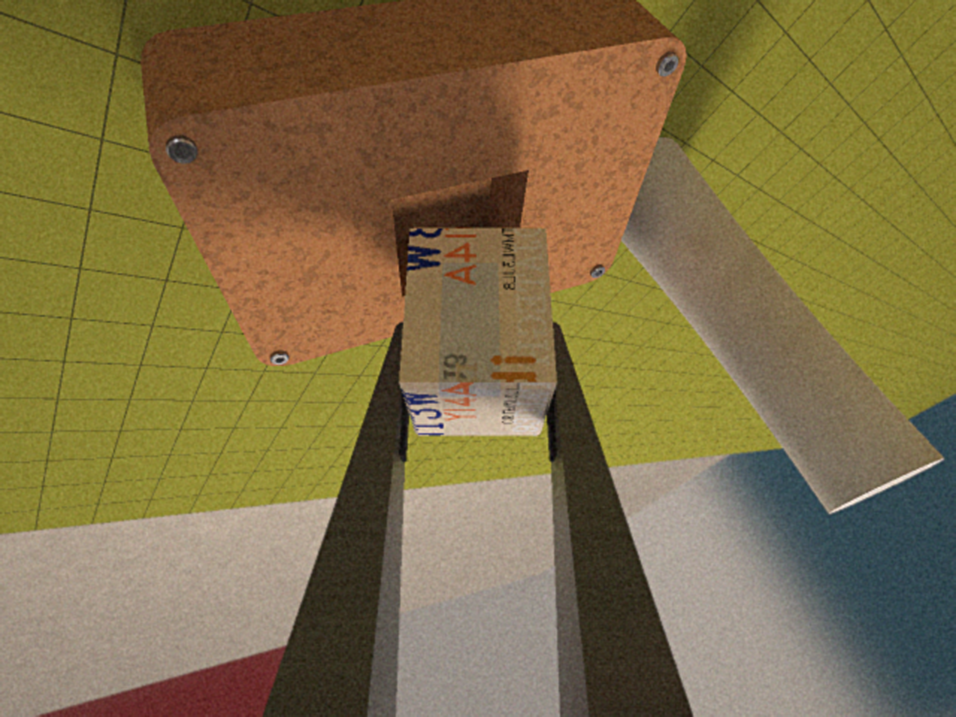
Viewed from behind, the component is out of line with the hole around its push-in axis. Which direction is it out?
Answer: Counterclockwise
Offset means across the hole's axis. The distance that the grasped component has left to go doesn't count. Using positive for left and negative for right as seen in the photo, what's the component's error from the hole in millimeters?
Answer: -0.7 mm
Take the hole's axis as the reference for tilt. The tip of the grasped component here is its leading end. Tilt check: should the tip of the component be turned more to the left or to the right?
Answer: left
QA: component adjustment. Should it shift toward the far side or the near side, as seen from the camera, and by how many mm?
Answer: Far side, 1.2 mm
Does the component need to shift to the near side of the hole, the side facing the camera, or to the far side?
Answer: far
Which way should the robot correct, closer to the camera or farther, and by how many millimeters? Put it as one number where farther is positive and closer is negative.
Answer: +1.2 mm
